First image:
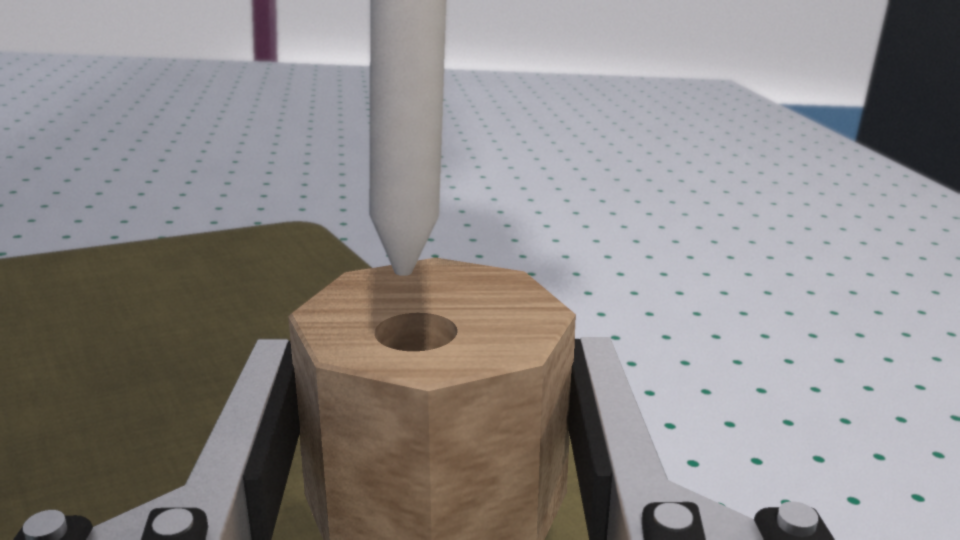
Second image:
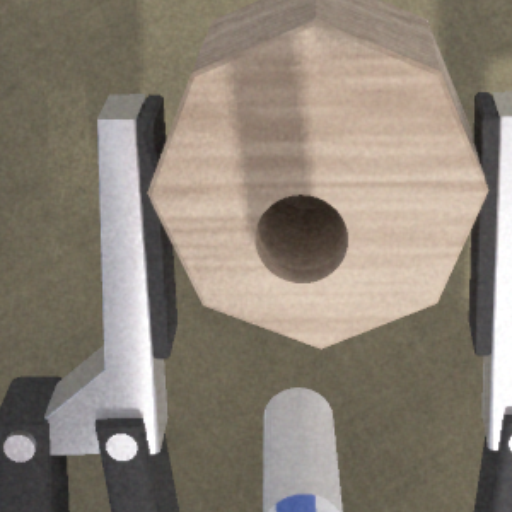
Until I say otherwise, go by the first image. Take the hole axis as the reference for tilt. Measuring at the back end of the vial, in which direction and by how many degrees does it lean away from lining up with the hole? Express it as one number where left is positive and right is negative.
-2.8°

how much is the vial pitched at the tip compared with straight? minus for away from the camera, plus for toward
+1.5°

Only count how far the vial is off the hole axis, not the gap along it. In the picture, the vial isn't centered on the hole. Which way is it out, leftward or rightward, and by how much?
Leftward, 2 mm

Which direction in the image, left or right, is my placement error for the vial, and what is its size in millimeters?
Left, 2 mm

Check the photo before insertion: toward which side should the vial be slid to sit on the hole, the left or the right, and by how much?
The right, 2 mm

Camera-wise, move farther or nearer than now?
Farther

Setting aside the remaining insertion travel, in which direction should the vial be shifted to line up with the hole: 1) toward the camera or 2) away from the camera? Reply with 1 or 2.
2
